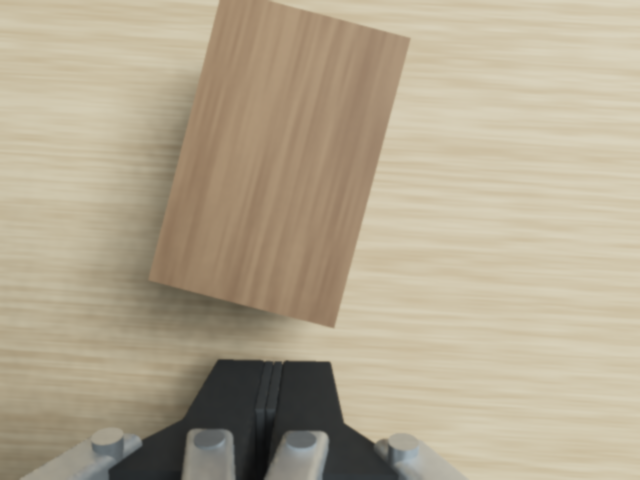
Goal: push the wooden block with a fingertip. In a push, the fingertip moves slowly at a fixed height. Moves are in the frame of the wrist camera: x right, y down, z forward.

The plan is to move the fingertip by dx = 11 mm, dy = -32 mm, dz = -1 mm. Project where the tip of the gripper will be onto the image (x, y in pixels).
(325, 257)

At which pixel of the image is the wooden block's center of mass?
(285, 169)

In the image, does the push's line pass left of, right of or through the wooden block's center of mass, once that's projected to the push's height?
Right of it

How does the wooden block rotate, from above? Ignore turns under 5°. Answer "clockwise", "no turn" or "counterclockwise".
counterclockwise

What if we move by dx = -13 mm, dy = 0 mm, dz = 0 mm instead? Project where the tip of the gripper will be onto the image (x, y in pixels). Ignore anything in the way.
(210, 411)
